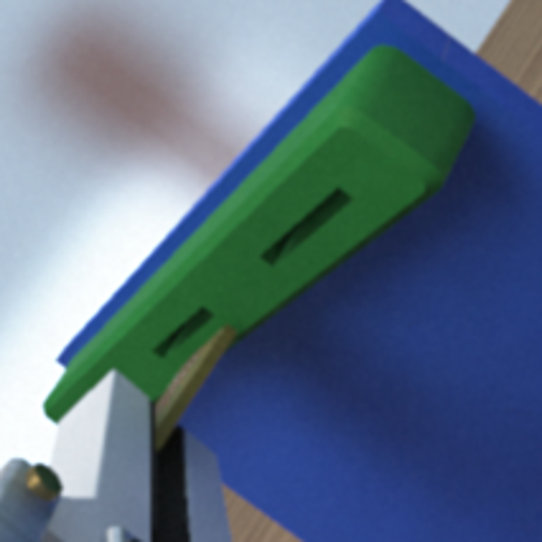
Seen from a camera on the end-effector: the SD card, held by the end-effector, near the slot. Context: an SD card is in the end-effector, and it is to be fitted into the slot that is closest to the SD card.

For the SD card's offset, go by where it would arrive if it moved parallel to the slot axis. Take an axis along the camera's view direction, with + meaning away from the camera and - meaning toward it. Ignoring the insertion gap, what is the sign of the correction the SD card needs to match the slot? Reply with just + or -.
+
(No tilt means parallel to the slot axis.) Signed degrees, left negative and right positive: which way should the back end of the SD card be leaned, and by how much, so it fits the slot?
+3°
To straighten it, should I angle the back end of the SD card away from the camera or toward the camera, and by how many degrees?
Toward the camera, 3 degrees
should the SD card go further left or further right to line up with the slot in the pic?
further left
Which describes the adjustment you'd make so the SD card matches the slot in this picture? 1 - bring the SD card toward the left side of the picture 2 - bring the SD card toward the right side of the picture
1
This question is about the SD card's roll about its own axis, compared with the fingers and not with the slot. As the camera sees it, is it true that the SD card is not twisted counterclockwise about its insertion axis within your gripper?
No
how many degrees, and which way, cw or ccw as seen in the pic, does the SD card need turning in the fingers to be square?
14° cw
